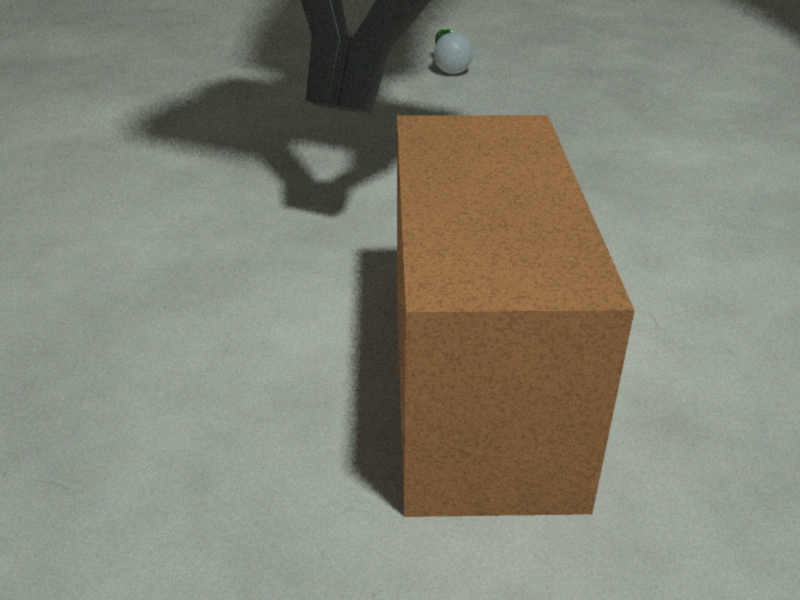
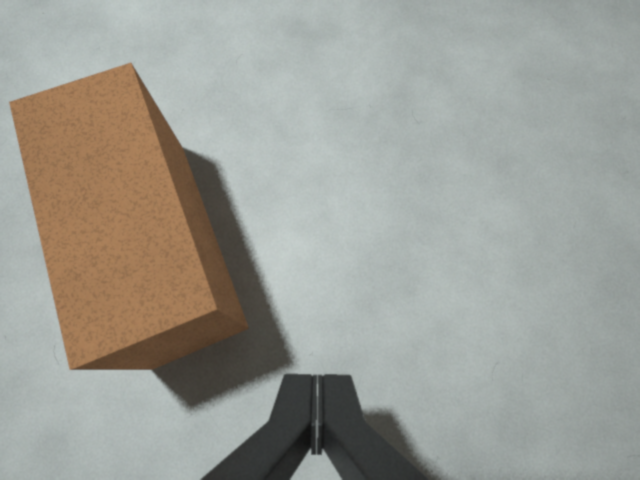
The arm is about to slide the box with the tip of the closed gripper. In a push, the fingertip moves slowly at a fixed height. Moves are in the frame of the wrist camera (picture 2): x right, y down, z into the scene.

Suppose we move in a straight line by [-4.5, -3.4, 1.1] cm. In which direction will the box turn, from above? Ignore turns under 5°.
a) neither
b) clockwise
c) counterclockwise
a

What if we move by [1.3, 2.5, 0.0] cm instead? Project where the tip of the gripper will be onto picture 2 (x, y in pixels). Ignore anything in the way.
[358, 469]

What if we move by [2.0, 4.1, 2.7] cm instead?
[370, 472]

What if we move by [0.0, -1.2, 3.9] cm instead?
[318, 322]
